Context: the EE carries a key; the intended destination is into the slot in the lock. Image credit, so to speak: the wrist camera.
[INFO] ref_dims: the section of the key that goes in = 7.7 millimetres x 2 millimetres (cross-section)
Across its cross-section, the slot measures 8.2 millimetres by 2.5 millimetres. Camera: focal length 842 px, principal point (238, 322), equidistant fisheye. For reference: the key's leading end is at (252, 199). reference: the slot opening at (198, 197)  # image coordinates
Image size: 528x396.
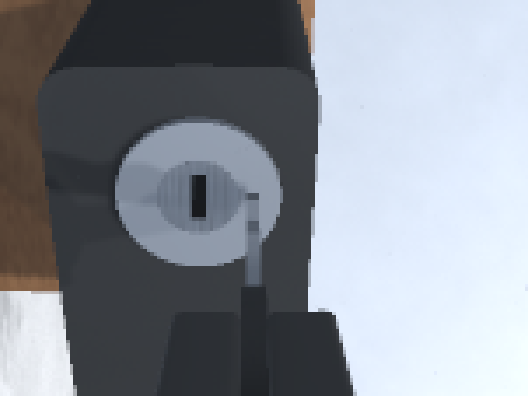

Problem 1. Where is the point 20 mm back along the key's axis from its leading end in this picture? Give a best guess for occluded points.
(253, 268)
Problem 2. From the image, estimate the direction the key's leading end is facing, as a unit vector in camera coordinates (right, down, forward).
[0.01, -0.61, 0.79]
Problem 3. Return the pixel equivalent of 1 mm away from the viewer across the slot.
5.3
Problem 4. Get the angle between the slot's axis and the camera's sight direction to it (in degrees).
29
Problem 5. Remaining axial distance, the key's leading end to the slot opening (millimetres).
2.0 mm
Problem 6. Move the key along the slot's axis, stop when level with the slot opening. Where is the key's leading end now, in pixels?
(252, 193)
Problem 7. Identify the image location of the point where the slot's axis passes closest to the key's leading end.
(197, 203)
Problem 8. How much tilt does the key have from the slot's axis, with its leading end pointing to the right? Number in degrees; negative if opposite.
0
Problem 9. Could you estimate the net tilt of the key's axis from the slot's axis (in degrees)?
0
